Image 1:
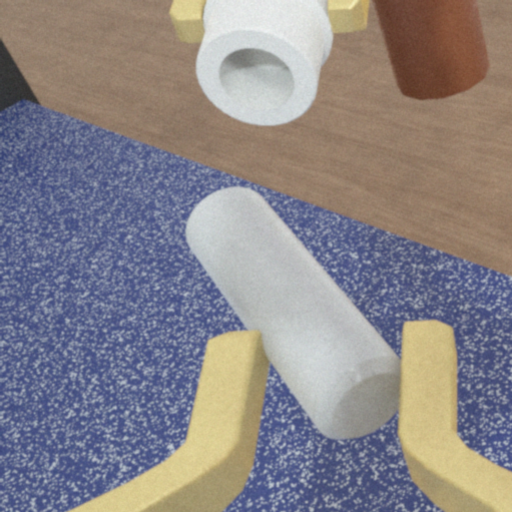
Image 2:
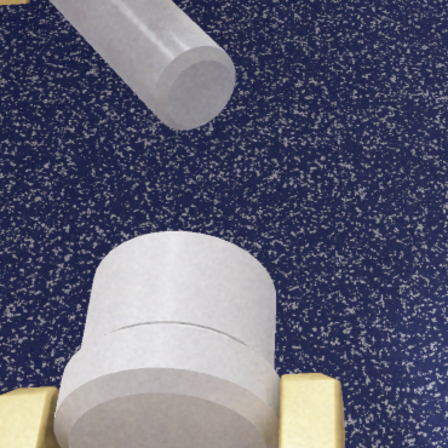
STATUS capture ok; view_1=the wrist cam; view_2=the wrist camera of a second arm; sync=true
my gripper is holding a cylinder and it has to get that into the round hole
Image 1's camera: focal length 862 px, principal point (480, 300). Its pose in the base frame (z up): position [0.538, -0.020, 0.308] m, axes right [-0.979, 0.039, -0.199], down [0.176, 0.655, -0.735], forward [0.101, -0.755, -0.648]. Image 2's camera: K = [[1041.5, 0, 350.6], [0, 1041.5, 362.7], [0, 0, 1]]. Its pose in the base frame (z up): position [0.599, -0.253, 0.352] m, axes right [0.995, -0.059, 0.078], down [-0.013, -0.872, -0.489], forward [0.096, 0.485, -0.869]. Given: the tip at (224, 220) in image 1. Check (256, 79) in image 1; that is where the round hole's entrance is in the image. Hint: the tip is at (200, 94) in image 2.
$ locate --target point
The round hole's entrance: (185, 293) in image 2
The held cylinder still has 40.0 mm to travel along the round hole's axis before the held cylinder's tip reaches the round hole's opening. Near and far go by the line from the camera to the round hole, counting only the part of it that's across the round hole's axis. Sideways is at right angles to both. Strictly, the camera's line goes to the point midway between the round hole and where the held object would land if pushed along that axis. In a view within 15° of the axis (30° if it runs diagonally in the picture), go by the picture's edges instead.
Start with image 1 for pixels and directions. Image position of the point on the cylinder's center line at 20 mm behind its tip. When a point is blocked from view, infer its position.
(277, 288)
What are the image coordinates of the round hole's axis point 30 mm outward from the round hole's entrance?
(232, 184)
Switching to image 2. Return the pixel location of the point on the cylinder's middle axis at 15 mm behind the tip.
(152, 45)
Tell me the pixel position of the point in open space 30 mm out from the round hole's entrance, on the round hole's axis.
(202, 142)
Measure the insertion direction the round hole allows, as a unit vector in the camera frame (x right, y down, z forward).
[0.02, 0.78, -0.62]
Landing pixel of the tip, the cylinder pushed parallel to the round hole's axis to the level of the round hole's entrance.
(178, 288)
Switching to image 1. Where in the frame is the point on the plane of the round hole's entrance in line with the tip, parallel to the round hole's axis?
(259, 75)
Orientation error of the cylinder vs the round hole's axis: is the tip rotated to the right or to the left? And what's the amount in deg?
29 deg left
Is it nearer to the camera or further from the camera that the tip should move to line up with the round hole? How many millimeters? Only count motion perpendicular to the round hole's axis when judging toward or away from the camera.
1 mm further
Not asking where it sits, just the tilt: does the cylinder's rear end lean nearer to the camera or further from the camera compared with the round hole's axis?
nearer
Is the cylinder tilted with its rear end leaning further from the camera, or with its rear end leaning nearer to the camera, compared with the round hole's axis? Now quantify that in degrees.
19 deg nearer
